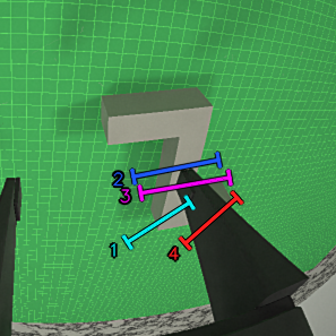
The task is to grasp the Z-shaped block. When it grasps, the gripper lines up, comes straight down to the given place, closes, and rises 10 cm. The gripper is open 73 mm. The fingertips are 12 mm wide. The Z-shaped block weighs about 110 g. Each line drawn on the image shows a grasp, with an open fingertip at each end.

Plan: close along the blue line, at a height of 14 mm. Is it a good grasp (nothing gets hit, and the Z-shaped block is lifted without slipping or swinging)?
Yes
